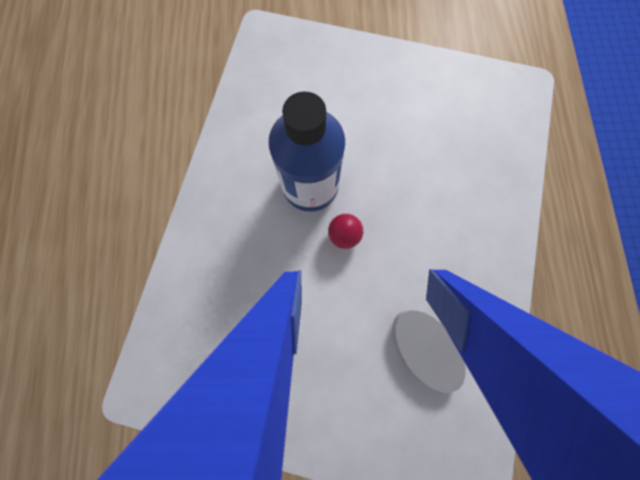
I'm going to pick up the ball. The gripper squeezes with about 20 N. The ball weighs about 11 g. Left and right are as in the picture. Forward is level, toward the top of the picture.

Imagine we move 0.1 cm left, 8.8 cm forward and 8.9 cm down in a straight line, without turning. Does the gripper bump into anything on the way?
Yes.
